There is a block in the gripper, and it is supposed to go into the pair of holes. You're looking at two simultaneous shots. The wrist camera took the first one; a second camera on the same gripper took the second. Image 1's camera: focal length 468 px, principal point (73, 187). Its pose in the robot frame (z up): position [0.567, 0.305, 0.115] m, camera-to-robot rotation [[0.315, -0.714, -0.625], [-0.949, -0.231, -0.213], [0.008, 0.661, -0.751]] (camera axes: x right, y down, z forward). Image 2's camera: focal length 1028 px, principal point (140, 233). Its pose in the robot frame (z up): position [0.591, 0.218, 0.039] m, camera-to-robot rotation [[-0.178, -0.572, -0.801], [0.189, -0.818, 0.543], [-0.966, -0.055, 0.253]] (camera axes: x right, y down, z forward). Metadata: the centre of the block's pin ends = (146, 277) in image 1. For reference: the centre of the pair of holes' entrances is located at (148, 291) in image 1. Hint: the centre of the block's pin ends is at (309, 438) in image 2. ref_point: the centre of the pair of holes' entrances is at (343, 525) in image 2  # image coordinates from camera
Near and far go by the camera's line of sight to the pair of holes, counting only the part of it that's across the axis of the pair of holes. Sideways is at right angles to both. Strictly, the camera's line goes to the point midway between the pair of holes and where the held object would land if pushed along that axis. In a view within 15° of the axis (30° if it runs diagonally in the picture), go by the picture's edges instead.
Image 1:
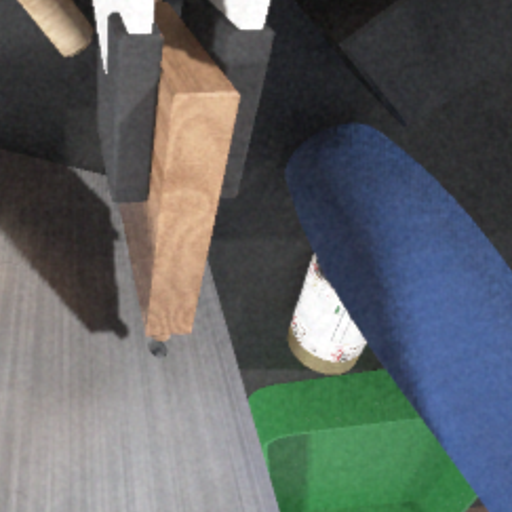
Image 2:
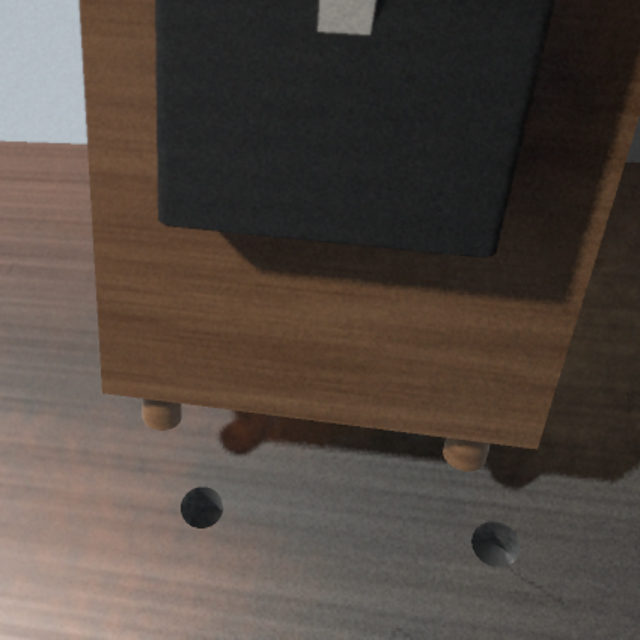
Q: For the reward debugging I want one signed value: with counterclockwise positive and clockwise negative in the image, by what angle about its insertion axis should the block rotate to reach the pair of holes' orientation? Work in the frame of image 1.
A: -2°
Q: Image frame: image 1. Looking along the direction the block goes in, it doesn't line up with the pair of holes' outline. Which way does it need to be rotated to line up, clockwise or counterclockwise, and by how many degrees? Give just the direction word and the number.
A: clockwise 2
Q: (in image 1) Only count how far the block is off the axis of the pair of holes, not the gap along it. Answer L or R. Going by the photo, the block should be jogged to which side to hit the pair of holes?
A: R
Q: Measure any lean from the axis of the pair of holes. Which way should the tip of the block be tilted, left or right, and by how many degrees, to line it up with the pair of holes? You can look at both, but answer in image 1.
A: Left, 19 degrees
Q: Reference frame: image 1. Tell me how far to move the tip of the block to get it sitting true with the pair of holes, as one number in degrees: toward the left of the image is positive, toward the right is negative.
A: 19°
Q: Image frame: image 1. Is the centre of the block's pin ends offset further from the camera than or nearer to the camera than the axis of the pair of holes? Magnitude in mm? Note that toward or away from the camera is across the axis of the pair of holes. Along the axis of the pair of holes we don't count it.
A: 6.2 mm nearer
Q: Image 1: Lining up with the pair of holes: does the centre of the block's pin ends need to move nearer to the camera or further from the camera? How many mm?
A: 6.2 mm further
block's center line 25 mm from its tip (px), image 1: (155, 190)
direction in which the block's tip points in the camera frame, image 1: [0.02, 0.80, 0.59]
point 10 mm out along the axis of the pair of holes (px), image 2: (341, 490)
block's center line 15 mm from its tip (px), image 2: (321, 330)
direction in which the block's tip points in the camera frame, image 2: [0.02, 0.80, 0.59]
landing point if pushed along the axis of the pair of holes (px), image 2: (313, 473)
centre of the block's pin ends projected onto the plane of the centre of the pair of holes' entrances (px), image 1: (130, 300)
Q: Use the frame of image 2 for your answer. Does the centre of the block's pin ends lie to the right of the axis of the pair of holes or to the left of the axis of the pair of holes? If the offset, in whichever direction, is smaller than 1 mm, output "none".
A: left
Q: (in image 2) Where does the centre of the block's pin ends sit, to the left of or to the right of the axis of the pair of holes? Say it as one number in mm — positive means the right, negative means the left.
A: -2.8
